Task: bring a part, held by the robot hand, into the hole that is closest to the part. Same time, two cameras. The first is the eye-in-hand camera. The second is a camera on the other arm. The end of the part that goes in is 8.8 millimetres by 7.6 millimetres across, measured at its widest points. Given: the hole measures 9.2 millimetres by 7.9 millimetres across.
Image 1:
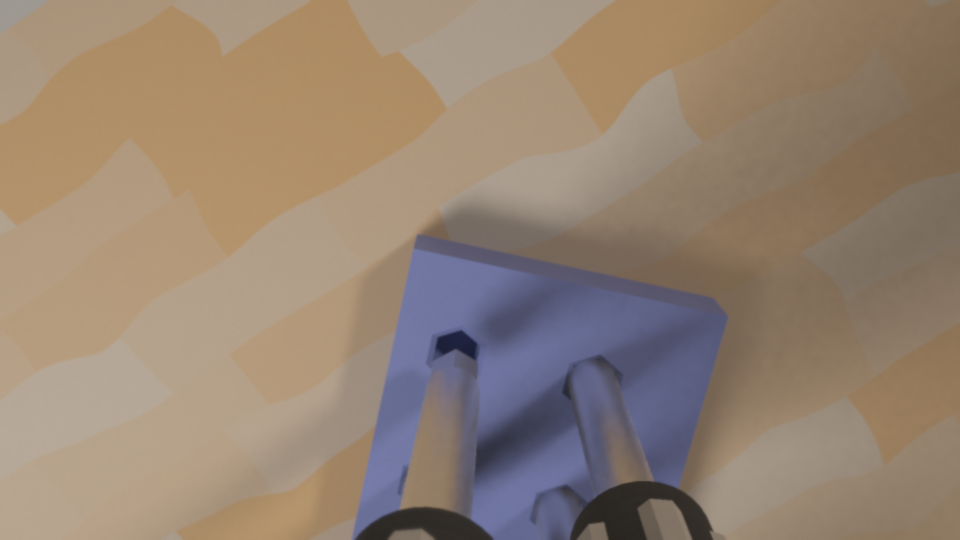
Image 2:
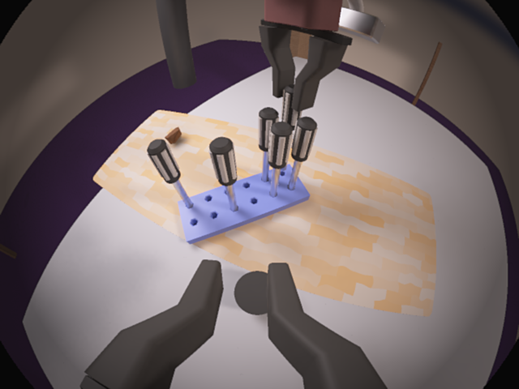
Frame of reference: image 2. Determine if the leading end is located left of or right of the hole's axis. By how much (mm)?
0.0 mm
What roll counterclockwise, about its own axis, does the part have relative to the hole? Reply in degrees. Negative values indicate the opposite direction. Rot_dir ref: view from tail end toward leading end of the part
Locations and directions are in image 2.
11
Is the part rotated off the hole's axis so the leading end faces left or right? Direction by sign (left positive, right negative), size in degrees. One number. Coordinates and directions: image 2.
0
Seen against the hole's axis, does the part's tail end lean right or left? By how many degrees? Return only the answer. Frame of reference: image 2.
0°
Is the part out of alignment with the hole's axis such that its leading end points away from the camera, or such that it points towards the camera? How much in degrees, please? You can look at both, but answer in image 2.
Towards, 2°
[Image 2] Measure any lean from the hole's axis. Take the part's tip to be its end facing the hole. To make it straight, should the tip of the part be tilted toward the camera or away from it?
The tip should be tilted 2° away from the camera.
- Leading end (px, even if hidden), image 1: x=455, y=372
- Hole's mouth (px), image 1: x=456, y=355
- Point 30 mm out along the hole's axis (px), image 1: x=452, y=418
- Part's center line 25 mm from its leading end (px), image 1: x=447, y=427
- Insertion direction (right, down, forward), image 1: [0.00, -0.24, 0.97]
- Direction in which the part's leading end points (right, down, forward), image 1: [0.02, -0.23, 0.97]
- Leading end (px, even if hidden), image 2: x=283, y=168
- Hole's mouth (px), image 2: x=282, y=173
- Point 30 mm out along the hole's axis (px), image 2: x=285, y=158
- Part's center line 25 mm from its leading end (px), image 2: x=285, y=155
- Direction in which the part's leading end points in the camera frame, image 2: [0.00, 0.56, 0.83]
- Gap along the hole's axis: 9.3 mm
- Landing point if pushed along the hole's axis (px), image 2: x=282, y=173
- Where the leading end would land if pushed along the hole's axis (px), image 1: x=456, y=355
